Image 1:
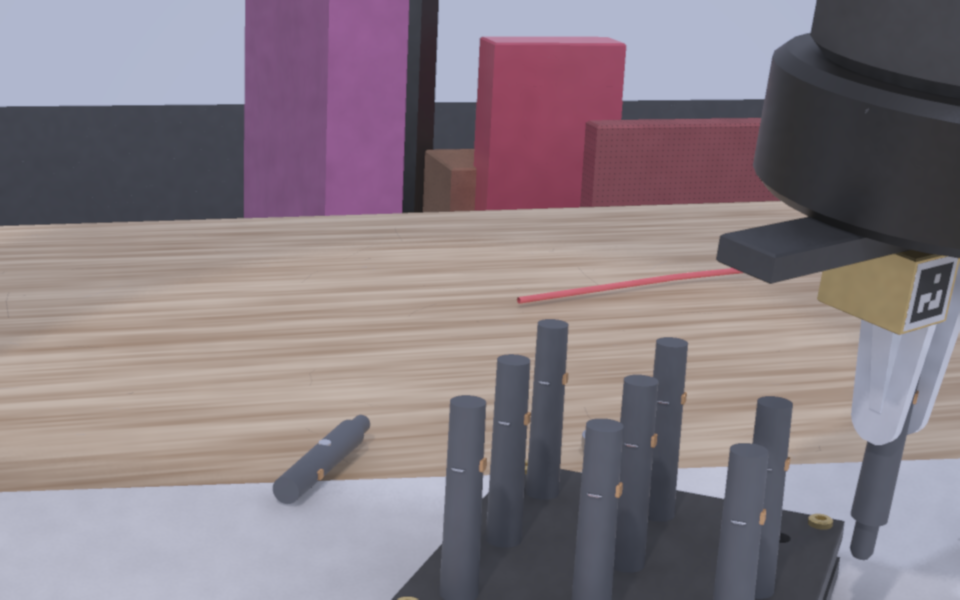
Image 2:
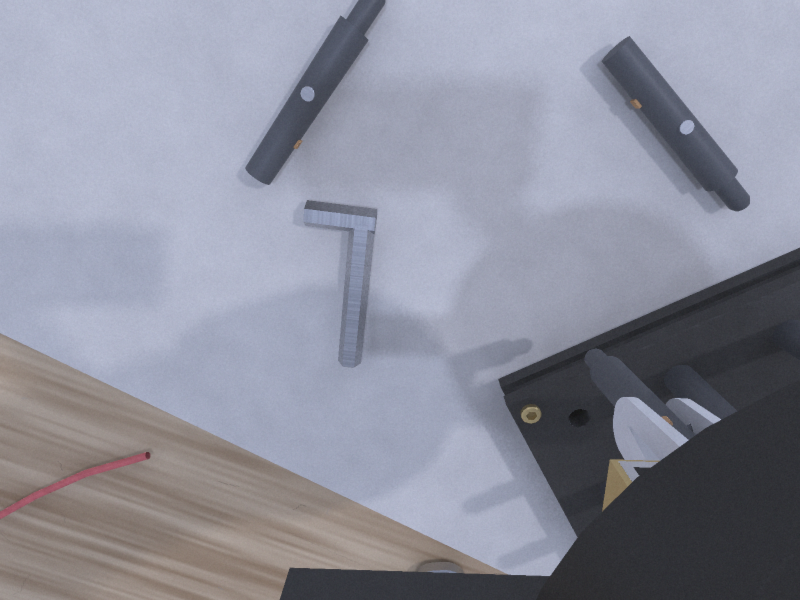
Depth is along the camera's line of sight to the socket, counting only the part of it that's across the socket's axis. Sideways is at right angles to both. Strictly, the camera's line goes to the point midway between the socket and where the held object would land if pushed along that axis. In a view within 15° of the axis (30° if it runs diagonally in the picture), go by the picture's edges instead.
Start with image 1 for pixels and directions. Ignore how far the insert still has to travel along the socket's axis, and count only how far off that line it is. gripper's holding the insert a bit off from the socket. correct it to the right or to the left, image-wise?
to the left
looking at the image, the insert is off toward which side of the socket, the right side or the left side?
the right side
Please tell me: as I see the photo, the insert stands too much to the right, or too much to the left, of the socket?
Too much to the right
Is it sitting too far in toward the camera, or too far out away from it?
Too far in toward the camera
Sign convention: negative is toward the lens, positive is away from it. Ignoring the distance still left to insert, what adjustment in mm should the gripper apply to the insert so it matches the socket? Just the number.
13
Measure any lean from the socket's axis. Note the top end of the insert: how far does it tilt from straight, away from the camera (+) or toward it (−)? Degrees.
-3°
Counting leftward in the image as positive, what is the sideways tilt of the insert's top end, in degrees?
-5°
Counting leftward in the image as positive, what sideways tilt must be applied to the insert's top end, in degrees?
5°
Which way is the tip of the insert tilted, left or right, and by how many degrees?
Left, 5 degrees
